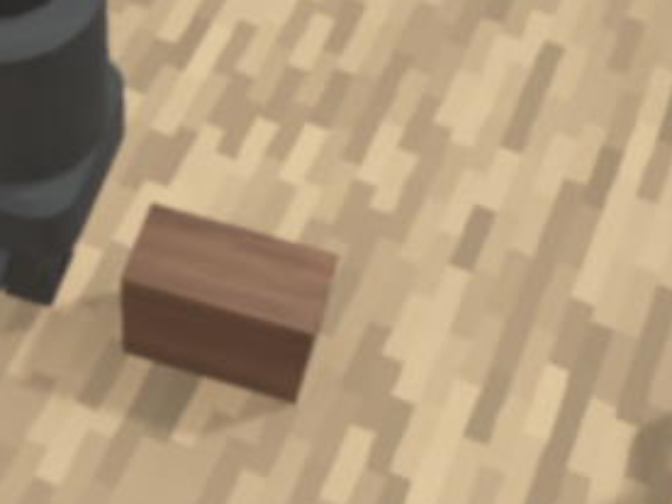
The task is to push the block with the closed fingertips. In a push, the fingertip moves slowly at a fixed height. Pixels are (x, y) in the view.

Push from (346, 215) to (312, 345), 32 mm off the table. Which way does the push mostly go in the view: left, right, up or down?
down

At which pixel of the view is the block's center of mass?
(225, 306)

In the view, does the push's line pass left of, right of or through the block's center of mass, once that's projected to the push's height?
Right of it

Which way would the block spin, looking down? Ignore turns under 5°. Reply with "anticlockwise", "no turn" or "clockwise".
clockwise
